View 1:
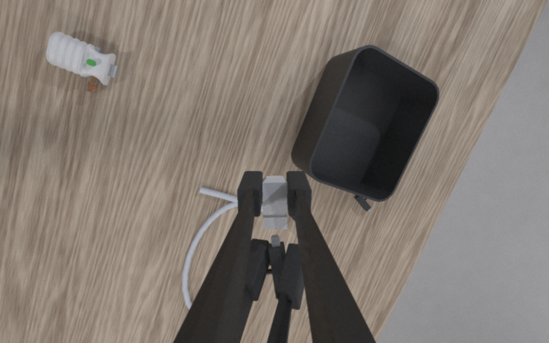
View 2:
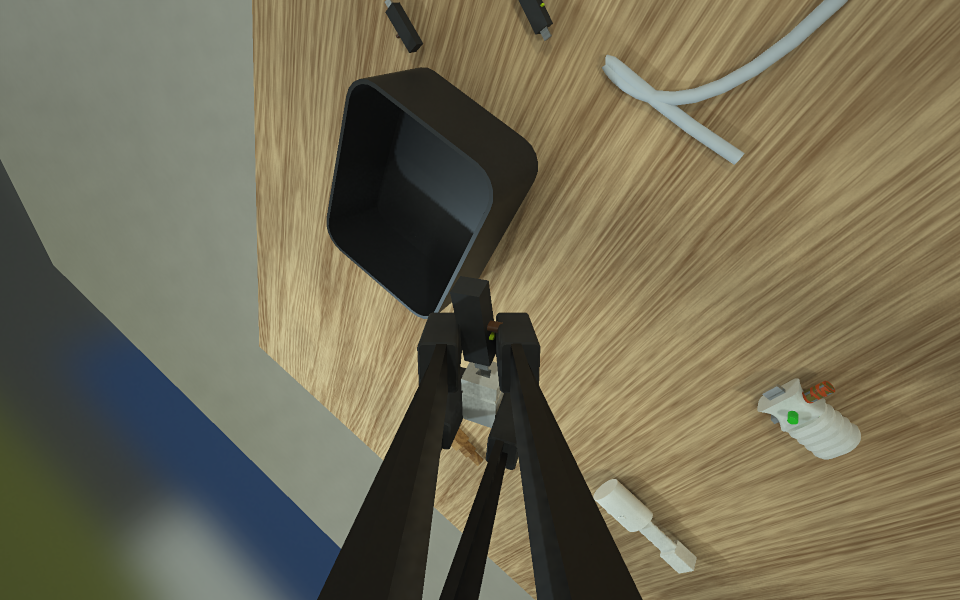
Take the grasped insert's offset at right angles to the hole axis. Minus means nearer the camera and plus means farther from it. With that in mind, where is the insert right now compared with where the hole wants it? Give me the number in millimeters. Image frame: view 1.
-1 mm
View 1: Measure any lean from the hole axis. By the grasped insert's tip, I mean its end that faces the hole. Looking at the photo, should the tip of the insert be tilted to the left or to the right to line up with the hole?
To the right.
